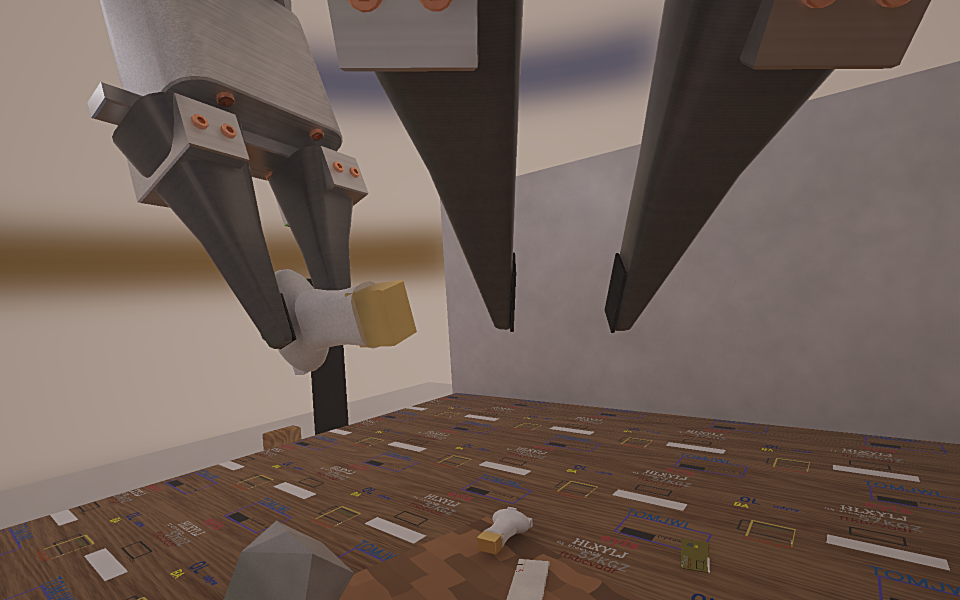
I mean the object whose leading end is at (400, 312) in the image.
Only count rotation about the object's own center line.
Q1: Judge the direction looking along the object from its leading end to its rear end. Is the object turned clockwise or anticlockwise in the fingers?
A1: anticlockwise

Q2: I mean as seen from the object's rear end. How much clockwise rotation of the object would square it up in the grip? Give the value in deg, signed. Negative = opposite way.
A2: -17
